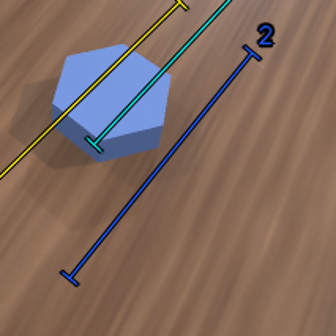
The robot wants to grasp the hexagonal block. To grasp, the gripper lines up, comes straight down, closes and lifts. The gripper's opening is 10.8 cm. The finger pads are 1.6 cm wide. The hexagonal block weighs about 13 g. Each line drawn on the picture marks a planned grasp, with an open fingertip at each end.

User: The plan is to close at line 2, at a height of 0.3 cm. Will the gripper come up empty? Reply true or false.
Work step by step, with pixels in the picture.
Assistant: Open fingertips: (69, 278) and (252, 52)
Way in: clear.
The fingers overlap it by 1.0 cm from their tips.
They meet a corner or a slope.
That's too steep for friction to hold.
Answer: true
